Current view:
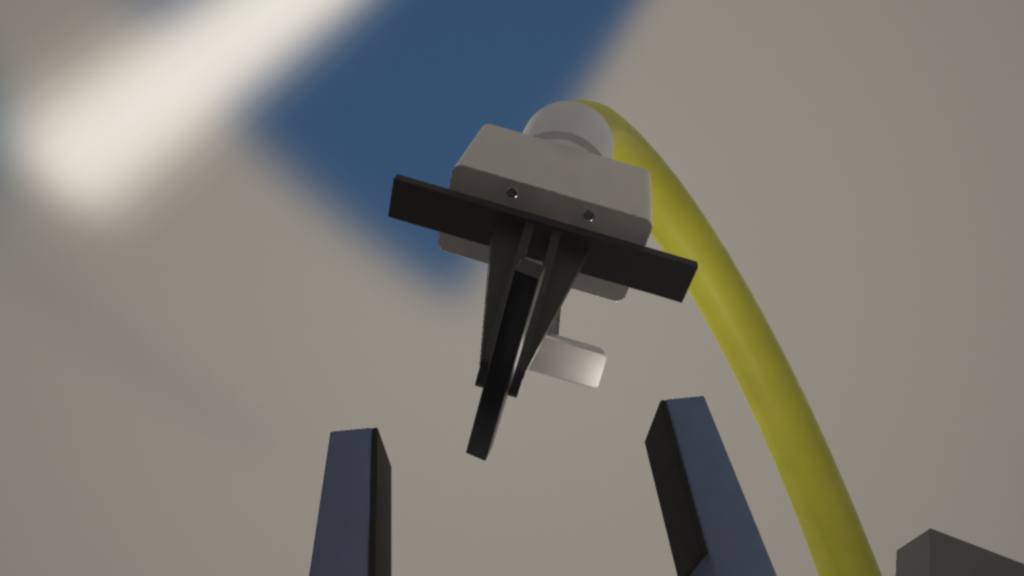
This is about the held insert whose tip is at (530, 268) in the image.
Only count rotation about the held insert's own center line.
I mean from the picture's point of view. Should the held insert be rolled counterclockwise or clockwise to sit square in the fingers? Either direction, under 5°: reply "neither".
counterclockwise

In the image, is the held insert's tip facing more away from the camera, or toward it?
toward

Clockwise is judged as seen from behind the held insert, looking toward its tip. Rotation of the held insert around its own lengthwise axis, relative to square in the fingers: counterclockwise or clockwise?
counterclockwise
